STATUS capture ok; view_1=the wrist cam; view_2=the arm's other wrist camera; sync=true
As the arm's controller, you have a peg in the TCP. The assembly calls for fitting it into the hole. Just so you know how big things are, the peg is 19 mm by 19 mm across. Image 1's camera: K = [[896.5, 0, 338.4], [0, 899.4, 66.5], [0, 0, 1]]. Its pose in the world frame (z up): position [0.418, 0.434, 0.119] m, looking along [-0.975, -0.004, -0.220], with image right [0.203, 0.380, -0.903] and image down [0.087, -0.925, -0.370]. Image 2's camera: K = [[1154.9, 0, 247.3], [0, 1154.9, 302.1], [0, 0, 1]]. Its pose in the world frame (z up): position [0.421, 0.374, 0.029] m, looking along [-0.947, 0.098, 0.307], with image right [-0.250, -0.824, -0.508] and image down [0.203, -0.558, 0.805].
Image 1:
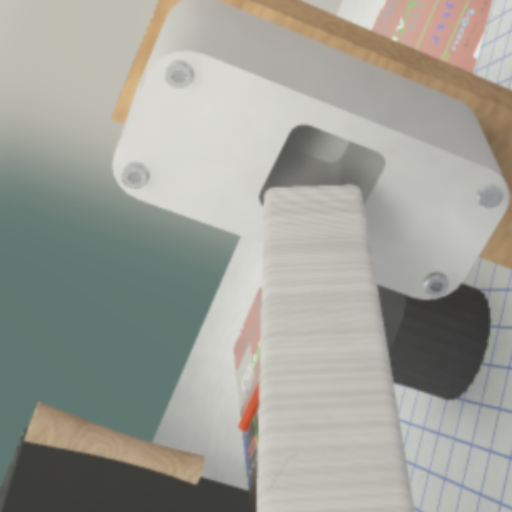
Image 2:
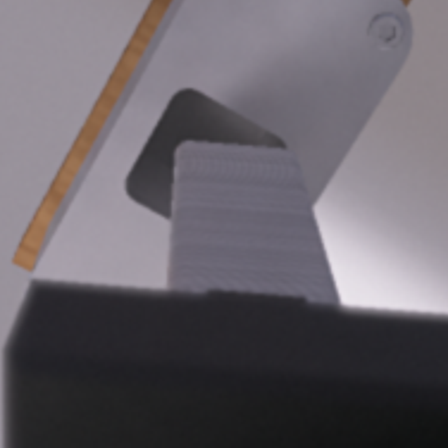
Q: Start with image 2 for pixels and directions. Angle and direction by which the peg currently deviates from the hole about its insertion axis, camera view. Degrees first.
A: 25° counterclockwise

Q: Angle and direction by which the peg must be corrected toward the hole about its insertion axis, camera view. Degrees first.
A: 25° clockwise

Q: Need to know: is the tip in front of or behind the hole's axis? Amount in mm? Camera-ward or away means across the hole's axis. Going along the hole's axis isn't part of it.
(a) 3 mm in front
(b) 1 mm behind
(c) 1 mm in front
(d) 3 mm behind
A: d

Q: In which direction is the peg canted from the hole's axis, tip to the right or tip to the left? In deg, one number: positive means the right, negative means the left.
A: 0

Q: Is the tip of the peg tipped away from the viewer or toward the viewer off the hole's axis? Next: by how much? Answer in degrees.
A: 0°
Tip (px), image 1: [313, 228]
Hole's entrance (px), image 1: [321, 180]
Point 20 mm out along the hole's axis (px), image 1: [326, 235]
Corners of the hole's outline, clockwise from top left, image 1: [295, 119], [390, 156], [346, 238], [253, 204]
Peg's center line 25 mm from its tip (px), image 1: [318, 309]
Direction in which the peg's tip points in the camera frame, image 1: [-0.06, -0.39, 0.92]
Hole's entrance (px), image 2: [205, 169]
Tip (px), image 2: [232, 203]
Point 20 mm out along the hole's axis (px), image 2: [206, 205]
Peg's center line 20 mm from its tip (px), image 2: [236, 246]
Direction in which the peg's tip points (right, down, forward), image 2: [-0.04, -0.38, 0.92]
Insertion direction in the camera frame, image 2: [-0.04, -0.38, 0.92]
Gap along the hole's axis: 11 mm
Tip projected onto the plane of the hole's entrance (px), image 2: [230, 184]
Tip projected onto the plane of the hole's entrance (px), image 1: [311, 199]
